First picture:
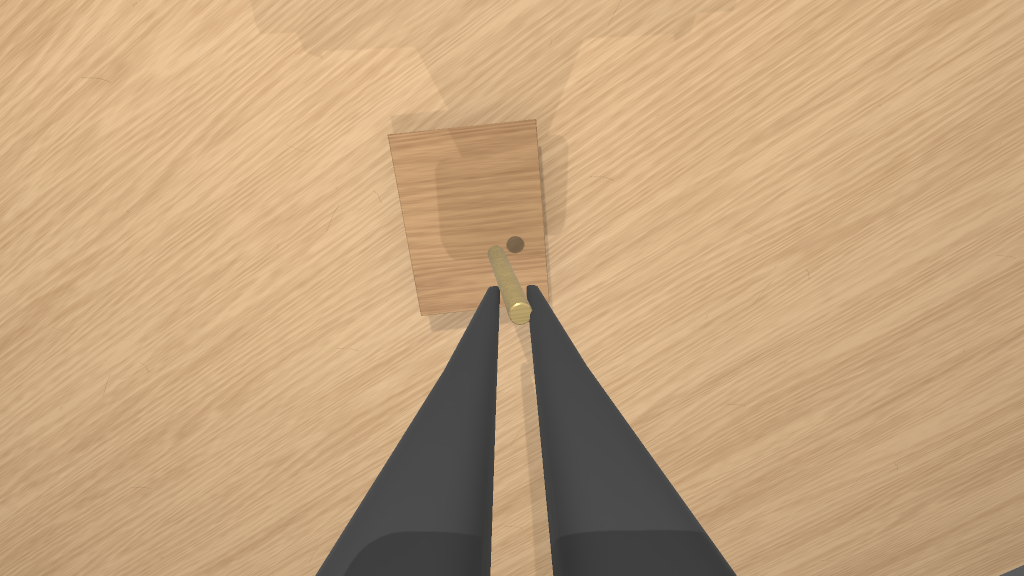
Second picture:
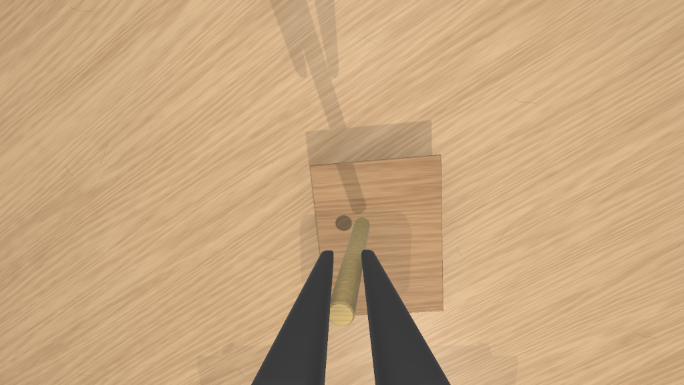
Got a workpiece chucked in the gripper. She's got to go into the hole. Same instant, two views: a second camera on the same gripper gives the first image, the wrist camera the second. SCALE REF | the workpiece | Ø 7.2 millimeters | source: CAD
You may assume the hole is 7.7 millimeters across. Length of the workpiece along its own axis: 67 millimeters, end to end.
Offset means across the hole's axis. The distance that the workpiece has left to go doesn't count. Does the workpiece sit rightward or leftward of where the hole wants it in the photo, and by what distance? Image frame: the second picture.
Rightward, 8.8 mm

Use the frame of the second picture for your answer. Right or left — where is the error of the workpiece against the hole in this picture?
Right

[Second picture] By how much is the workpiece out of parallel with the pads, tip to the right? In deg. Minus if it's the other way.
8

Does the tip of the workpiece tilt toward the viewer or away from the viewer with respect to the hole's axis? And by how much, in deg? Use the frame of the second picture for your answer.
Toward, 1°

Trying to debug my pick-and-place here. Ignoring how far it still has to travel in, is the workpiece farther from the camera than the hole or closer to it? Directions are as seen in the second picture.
Closer

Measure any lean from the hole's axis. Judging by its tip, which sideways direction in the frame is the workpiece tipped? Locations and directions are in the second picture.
Right

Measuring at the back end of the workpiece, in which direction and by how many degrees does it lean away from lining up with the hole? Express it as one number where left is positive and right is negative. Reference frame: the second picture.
+6°

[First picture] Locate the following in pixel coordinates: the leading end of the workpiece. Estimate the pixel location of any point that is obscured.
(495, 253)

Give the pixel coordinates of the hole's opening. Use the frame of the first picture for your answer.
(515, 245)

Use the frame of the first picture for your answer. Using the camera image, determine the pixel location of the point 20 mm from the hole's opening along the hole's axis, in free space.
(518, 258)

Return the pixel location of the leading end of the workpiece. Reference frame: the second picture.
(362, 224)

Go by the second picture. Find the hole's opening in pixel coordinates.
(343, 223)

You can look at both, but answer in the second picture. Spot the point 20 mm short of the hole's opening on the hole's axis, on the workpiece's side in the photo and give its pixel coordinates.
(341, 238)

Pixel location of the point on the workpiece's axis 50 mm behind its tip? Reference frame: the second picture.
(348, 280)

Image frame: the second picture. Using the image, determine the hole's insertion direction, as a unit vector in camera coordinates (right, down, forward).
[0.05, -0.24, 0.97]

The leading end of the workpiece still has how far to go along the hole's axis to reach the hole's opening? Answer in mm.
6.3 mm

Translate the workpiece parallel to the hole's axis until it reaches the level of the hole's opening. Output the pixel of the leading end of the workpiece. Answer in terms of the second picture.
(361, 220)

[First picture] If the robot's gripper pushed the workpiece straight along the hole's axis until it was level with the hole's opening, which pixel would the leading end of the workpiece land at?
(495, 249)
